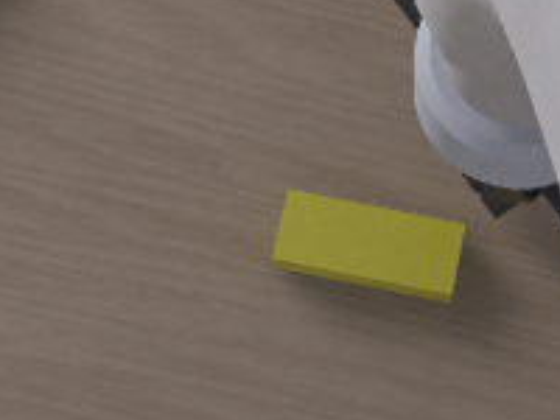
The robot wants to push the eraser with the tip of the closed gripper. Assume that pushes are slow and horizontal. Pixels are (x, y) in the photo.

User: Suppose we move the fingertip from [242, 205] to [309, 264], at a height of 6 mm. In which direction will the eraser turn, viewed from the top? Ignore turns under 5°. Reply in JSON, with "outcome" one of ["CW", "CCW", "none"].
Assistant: {"outcome": "CCW"}
